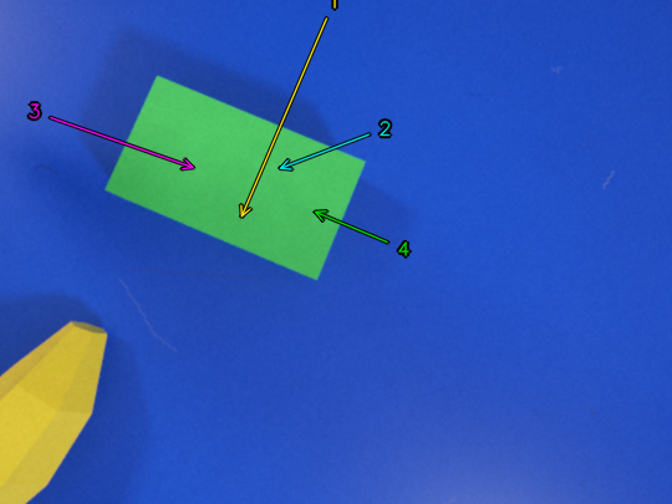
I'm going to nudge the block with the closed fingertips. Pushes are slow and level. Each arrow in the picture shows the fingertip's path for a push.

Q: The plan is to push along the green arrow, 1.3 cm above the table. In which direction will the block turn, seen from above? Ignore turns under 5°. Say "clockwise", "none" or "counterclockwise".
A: none
